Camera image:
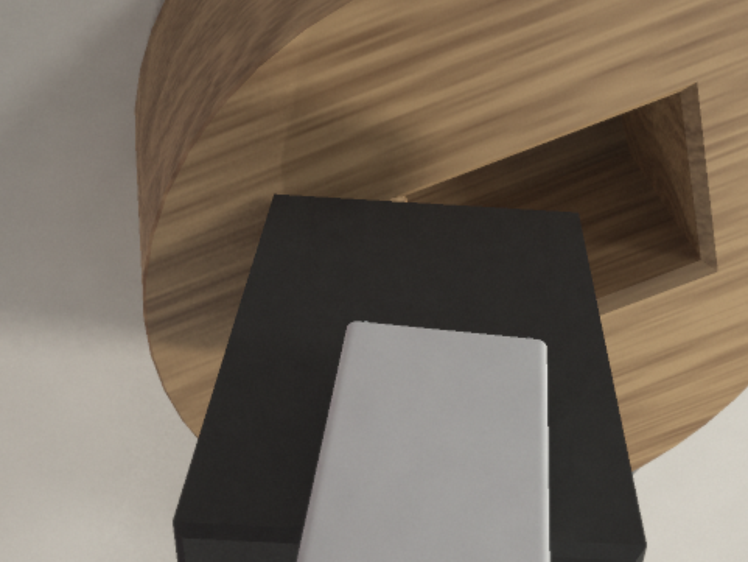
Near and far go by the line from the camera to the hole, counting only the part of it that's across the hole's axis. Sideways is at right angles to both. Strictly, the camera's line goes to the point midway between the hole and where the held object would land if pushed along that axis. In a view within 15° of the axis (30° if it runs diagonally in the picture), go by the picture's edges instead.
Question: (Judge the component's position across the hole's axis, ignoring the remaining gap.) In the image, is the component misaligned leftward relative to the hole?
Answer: Yes
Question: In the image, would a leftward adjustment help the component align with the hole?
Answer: No
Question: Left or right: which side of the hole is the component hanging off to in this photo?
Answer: left
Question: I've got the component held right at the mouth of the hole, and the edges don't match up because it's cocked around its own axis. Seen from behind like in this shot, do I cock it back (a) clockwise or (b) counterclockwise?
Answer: b
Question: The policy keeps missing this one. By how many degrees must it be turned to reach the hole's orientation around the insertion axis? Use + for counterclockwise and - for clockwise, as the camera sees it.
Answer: 20°
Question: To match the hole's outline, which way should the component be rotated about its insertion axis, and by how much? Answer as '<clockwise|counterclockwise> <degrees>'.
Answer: counterclockwise 20
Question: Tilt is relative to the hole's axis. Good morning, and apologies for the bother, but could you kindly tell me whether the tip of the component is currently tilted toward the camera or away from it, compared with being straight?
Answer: Away
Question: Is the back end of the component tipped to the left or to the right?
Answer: left
